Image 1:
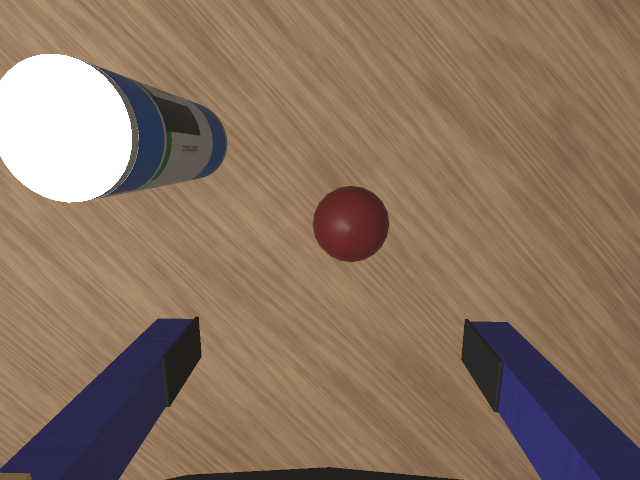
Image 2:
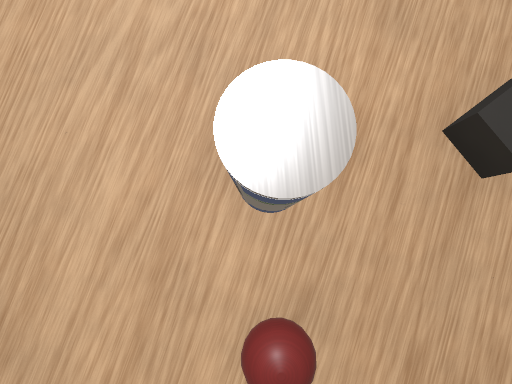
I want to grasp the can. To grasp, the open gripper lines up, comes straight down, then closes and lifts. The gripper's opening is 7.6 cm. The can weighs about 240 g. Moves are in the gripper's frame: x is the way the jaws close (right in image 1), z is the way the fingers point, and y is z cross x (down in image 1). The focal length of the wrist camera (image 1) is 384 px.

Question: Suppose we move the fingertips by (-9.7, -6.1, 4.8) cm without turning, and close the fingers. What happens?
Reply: It's held firmly, and lifts cleanly.

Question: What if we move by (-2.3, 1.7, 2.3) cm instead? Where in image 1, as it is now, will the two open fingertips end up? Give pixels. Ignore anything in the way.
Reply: (163, 349) and (373, 351)

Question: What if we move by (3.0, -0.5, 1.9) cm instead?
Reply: (305, 296) and (535, 298)

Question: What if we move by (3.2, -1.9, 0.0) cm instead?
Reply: (310, 274) and (587, 276)
